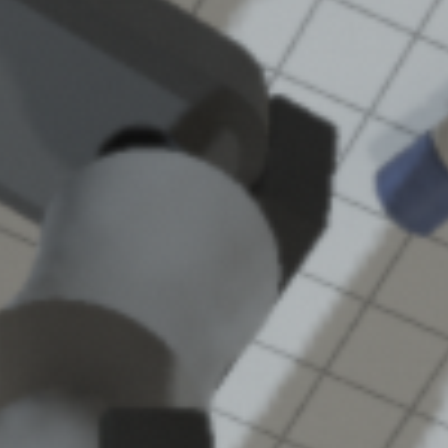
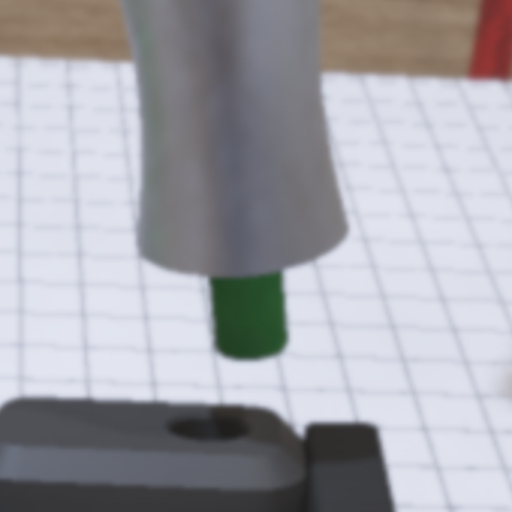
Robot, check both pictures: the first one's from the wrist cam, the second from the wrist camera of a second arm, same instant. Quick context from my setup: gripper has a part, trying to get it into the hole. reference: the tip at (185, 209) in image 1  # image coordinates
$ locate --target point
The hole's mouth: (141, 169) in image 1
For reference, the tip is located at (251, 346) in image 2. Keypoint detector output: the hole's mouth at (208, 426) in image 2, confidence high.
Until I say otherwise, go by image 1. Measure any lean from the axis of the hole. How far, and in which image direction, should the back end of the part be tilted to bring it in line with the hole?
10° to the right
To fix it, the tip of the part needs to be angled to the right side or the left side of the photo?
It needs to be angled to the left side.
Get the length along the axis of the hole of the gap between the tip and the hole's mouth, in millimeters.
7.0
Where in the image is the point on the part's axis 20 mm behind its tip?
(128, 319)
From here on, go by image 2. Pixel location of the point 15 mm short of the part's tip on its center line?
(237, 181)
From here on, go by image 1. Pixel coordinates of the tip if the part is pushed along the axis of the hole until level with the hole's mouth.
(187, 179)
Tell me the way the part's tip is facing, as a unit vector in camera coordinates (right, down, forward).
[0.27, -0.37, 0.89]
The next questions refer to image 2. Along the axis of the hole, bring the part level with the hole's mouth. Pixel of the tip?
(248, 423)
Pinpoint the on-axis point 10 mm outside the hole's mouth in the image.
(212, 314)
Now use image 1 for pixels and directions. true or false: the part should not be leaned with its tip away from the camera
false
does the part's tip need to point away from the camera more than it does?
yes
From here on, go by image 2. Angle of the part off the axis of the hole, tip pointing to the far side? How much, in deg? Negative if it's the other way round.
8
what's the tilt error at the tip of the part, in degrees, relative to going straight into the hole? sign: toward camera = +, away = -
-8°
